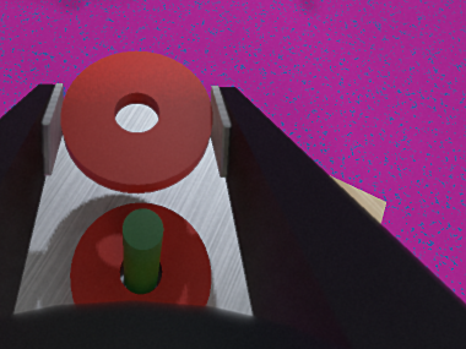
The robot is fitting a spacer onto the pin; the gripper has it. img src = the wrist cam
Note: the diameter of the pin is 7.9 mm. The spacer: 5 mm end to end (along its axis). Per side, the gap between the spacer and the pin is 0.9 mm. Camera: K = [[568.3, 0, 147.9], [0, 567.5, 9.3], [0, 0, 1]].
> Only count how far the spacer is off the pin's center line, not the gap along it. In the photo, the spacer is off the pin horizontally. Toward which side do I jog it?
The right side

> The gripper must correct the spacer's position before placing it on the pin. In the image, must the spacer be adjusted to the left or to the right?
To the right

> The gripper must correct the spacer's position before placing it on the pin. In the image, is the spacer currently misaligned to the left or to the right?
To the left

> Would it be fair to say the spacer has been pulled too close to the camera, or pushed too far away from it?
pushed

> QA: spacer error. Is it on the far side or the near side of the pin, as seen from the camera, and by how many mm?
Far side, 22.9 mm
